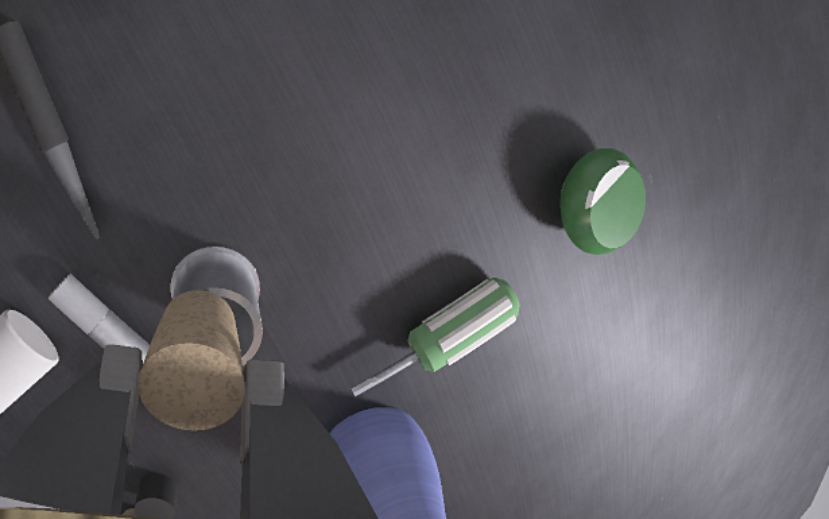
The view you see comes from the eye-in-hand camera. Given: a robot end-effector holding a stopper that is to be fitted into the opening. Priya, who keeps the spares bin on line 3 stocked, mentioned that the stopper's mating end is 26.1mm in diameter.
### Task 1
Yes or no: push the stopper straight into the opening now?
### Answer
No. Shift the stopper 5.2 mm right and 5.0 mm away from the camera. Then push it straight in.
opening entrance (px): [214, 332]
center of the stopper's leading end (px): [198, 323]
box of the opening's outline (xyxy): [174, 296, 254, 366]
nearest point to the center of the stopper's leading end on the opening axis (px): [213, 337]
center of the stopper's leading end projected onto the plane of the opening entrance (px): [199, 318]
